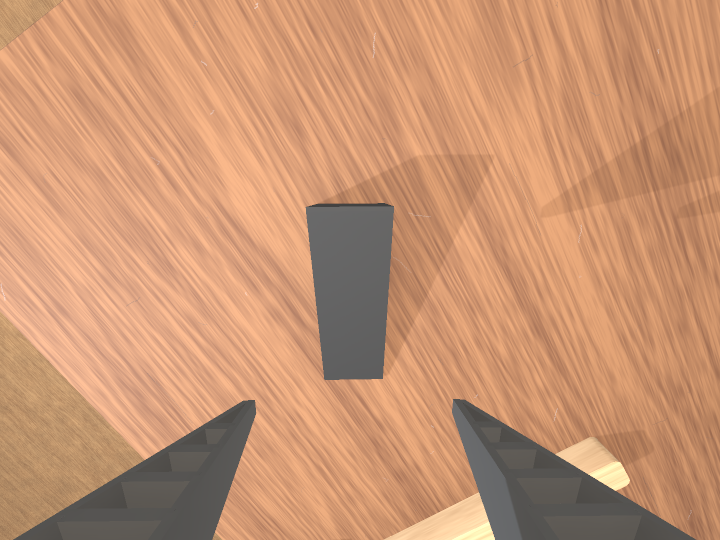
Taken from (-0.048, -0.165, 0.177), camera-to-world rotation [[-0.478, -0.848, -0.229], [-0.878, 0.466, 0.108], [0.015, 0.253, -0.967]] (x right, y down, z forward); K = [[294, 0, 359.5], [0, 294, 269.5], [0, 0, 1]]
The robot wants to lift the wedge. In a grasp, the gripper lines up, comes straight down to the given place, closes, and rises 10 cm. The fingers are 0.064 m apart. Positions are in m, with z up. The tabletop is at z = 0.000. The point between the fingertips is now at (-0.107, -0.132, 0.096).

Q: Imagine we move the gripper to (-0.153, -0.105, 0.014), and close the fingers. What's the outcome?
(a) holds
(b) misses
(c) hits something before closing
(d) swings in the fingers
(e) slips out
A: b
